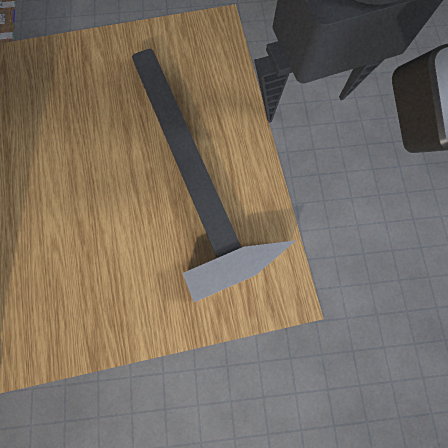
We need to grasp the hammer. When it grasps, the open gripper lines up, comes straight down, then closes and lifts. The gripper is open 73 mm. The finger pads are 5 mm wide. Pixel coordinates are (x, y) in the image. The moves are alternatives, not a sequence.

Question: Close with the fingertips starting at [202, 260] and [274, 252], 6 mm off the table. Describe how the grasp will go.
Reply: A finger hits the hammer on the way in.

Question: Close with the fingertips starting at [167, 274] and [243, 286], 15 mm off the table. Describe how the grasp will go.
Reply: It slips out as the fingers close.

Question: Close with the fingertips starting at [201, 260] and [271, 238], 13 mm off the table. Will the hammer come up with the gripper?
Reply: Yes.
